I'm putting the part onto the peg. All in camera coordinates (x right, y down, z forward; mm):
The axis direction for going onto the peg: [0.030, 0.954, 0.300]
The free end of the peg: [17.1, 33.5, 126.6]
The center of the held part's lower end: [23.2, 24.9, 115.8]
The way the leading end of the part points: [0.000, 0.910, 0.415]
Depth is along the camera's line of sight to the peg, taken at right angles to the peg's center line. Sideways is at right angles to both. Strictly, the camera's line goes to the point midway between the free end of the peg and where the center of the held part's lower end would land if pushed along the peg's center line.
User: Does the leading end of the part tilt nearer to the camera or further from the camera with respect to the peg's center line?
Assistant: Further

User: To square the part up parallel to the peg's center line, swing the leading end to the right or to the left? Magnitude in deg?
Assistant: Right, 3°

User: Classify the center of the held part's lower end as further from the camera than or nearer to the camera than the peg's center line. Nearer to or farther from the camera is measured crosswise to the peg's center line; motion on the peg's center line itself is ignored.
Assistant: Nearer

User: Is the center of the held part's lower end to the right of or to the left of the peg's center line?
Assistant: Right
